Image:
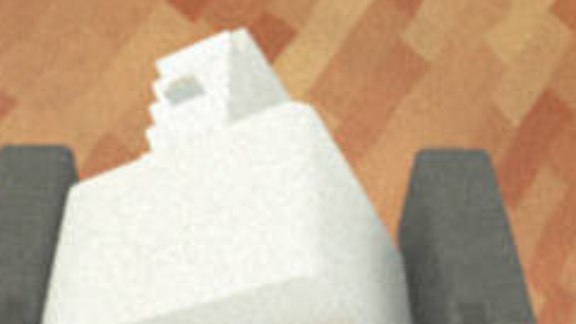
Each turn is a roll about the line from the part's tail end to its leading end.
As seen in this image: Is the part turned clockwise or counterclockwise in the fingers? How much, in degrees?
28° counterclockwise

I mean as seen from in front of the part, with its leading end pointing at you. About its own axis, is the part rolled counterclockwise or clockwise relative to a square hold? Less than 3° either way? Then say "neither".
Clockwise

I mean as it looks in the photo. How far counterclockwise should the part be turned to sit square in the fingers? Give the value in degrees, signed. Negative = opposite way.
-28

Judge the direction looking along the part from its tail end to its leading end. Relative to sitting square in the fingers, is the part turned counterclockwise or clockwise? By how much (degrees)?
28° counterclockwise
